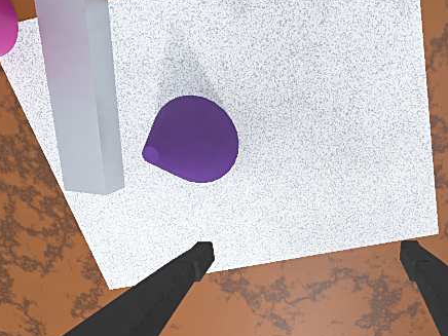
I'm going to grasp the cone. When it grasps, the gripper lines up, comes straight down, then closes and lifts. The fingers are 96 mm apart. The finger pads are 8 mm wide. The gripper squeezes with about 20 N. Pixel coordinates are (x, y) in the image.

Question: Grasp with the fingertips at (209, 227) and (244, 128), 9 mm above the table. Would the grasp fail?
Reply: Yes
